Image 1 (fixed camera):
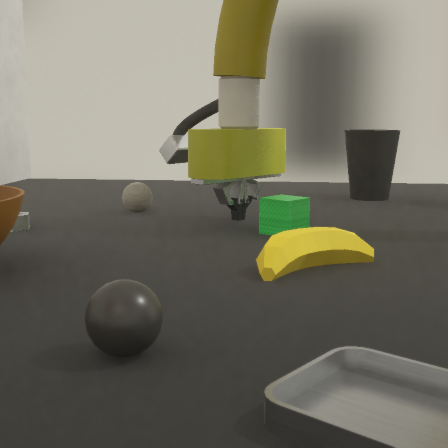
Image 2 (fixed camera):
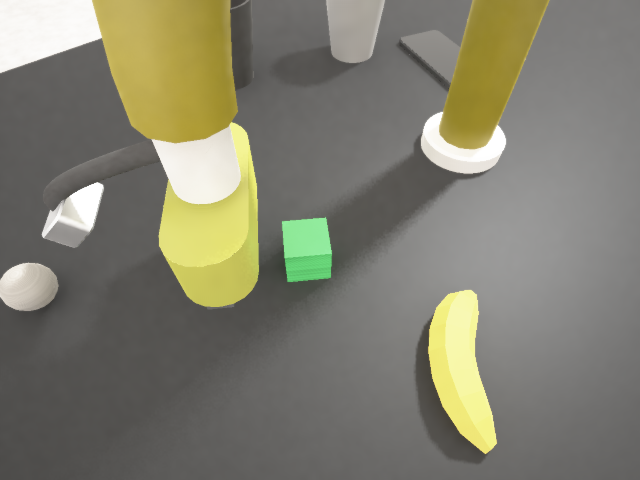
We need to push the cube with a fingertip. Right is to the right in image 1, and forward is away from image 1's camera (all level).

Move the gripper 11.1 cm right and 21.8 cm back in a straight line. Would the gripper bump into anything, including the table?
Yes.
